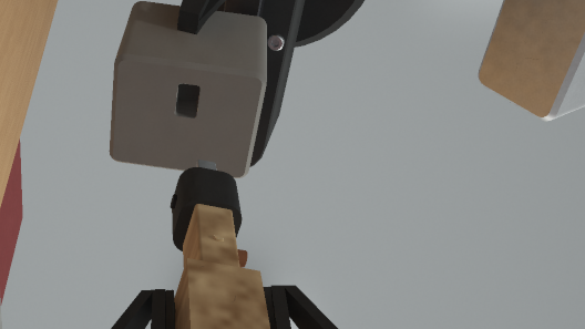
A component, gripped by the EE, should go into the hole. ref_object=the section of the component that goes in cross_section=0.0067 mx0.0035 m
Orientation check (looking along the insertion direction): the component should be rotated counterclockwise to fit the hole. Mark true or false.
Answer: True

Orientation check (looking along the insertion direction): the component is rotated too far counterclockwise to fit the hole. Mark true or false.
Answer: False

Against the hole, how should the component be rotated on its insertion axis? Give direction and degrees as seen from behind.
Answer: Anticlockwise 8°

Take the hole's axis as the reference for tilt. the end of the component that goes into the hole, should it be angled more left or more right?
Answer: right

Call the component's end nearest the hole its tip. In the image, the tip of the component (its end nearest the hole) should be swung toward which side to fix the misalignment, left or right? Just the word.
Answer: right

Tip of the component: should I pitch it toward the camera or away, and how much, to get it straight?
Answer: Toward, 5°

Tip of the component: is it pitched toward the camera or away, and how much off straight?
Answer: Away, 5°

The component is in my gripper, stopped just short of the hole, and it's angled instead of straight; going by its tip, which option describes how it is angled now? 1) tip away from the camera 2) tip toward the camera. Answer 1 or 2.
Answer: 1

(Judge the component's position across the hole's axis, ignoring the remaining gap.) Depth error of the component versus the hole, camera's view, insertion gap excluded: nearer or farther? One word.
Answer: farther

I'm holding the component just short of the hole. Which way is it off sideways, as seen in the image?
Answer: Right.

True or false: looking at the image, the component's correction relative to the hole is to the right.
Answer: False
